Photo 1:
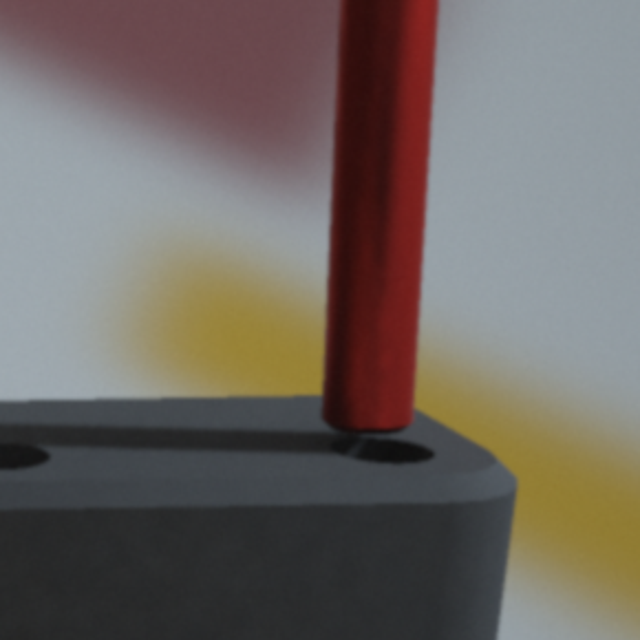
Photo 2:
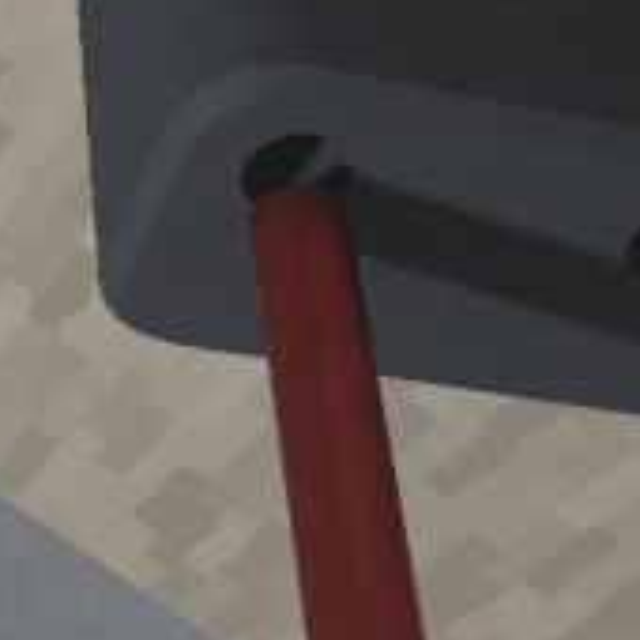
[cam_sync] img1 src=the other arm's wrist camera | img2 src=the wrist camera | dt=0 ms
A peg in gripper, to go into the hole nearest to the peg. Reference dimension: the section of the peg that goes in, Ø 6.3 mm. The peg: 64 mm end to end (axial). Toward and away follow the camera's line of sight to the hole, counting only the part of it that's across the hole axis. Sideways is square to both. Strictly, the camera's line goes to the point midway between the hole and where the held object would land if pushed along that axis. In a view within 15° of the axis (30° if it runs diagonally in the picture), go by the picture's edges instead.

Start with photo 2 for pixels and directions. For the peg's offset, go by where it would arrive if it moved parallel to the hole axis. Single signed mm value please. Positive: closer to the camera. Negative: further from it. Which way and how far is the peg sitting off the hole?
-1.9
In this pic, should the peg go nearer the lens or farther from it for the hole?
Nearer
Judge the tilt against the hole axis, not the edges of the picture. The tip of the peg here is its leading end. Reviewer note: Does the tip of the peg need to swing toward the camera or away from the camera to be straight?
The tip needs to swing 3° away from the camera.
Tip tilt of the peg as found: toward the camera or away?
As found, the tip is tilted 3° toward the camera.
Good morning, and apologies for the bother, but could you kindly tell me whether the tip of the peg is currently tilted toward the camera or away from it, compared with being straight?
Toward
